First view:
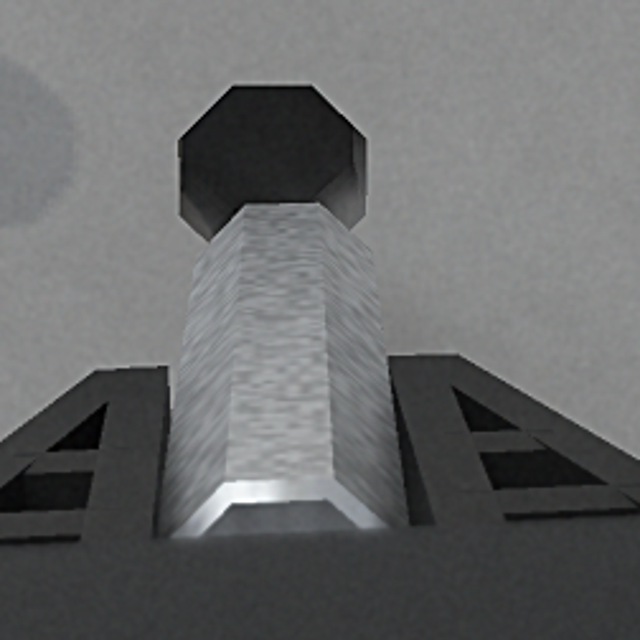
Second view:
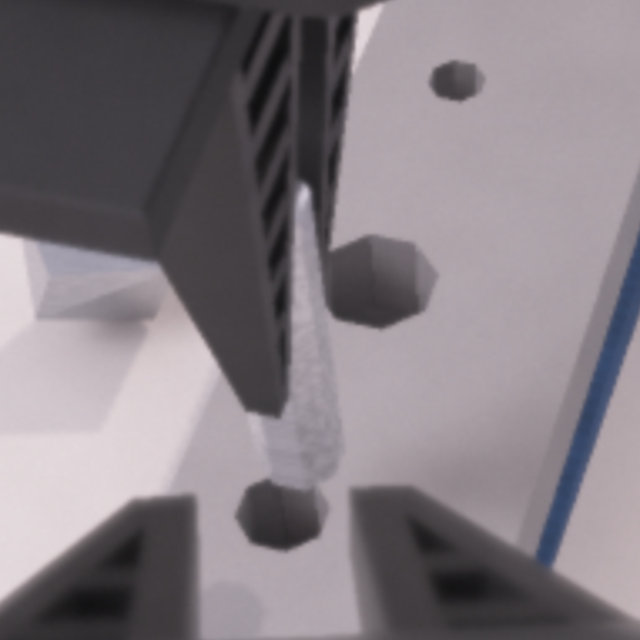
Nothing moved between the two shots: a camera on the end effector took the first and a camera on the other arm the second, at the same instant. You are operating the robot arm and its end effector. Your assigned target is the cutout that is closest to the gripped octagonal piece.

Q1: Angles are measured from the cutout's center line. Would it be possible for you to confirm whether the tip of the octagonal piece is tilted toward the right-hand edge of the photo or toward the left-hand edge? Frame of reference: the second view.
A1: It is tilted toward the right-hand edge.
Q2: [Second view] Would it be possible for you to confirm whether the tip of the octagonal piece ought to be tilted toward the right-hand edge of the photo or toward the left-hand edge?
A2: It ought to be tilted toward the left-hand edge.
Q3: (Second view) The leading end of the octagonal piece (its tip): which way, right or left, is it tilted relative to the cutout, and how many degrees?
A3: Right, 2°
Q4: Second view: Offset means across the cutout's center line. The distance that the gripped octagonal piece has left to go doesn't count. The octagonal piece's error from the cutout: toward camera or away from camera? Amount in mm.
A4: Toward camera, 1 mm.
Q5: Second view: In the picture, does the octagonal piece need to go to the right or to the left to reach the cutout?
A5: It needs to go to the left.
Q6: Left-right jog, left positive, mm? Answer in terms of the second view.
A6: 3 mm
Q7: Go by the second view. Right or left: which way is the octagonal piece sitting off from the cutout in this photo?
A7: right
